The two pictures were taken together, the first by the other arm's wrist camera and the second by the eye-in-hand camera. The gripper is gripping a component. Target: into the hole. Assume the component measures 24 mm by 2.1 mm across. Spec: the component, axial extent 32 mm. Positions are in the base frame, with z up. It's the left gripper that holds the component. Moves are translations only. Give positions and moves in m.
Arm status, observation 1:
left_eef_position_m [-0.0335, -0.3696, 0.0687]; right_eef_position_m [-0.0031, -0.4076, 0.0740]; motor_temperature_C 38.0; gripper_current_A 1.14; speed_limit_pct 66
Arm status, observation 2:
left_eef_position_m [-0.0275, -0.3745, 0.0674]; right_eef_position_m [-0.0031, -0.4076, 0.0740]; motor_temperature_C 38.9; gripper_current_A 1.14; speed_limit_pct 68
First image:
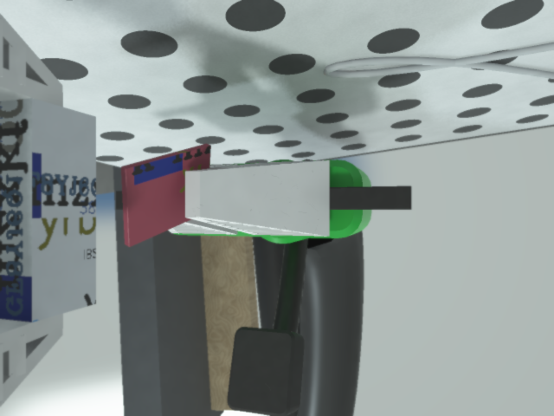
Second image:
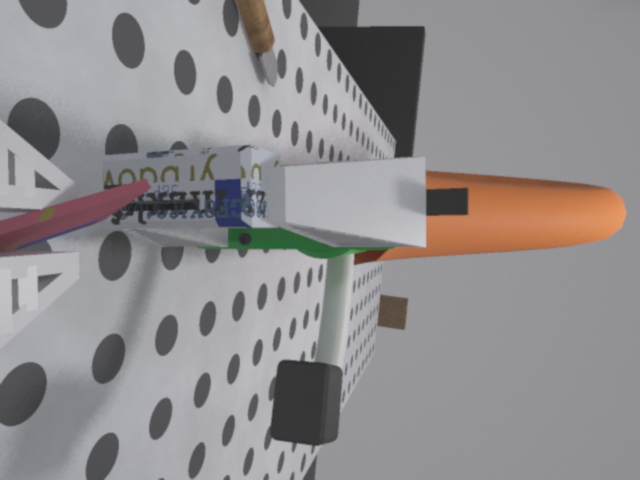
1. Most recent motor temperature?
38.9 C
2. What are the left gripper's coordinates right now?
[-0.0275, -0.3745, 0.0674]
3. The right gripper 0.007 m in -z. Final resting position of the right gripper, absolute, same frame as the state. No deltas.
[-0.0031, -0.4076, 0.0670]
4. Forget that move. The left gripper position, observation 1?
[-0.0335, -0.3696, 0.0687]
